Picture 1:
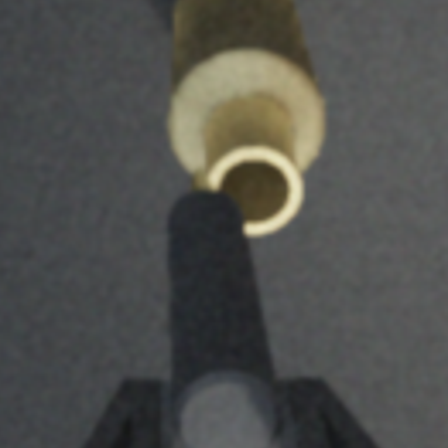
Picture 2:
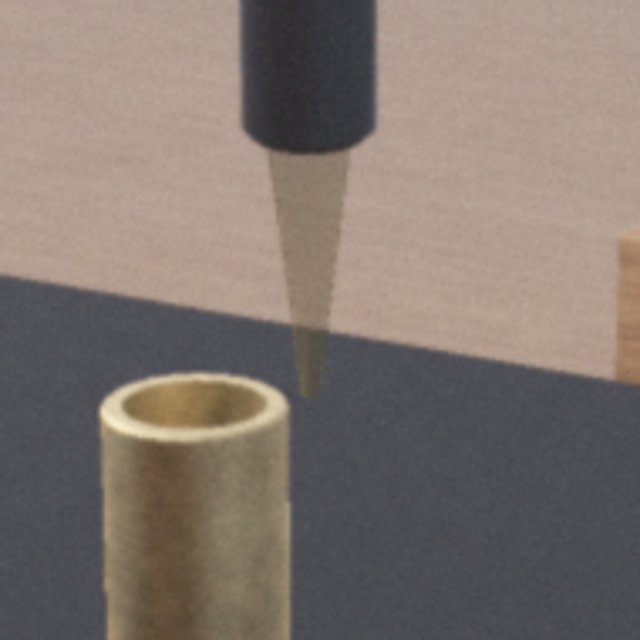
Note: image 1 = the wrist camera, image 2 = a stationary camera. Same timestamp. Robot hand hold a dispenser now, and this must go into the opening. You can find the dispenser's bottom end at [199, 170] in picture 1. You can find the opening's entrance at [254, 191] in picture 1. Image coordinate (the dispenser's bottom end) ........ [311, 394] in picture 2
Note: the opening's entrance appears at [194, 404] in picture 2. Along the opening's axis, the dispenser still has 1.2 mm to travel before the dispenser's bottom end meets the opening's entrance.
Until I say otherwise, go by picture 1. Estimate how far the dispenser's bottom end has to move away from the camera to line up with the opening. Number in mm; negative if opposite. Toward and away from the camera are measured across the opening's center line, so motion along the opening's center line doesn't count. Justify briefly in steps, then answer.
Picture 1: tip at [199, 170], opening at [254, 191]
Picture 2: tip at [311, 394], opening at [194, 404]
Let g be the gap along the axis, d the offset away from picture 1's camera, and s the offset to the right in picture 1
s ≈ -10.6 mm
In picture 1 it looks -5.3 mm out along the axis: 0.42 g + 0.91 d + 0.05 s = -5.3
In picture 2 it looks 0.7 mm out along the axis: 0.94 g + 0.31 d - 0.13 s = 0.7
Solving: g = 1.2 mm, d = -5.8 mm
Answer: 5.8
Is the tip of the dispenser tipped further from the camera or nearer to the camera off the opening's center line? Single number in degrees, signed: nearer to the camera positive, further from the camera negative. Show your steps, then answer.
If it were straight, the dispenser would be seen about 24° from end-on
It's seen about 19° from end-on
Its rear end leans 24 - 19 = 5° nearer to the camera, so its tip points further from the camera
Answer: -5
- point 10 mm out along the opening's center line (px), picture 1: [256, 213]
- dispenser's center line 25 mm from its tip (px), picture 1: [204, 214]
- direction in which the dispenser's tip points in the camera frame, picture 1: [0.00, -0.26, 0.96]
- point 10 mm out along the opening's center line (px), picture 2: [192, 312]
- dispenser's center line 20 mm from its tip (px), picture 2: [309, 214]
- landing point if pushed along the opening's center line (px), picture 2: [311, 405]
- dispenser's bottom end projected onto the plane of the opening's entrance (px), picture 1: [199, 168]
